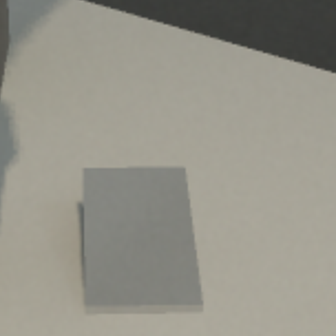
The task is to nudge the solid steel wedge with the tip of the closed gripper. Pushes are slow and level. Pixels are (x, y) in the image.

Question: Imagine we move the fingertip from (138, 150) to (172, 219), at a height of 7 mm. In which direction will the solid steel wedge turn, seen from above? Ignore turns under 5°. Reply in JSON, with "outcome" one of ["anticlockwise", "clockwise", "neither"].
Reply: {"outcome": "clockwise"}

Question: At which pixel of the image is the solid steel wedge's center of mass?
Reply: (137, 233)
